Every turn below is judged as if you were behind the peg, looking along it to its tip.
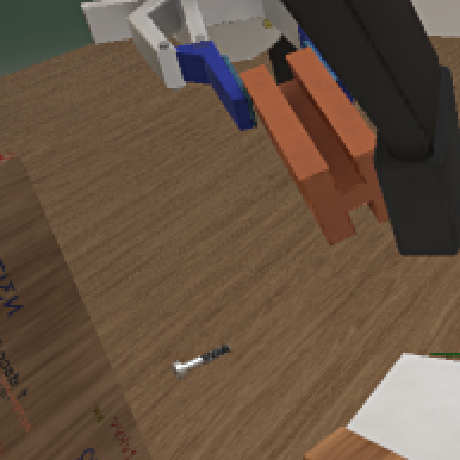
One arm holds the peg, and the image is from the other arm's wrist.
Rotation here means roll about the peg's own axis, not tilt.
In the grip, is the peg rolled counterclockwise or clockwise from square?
Clockwise
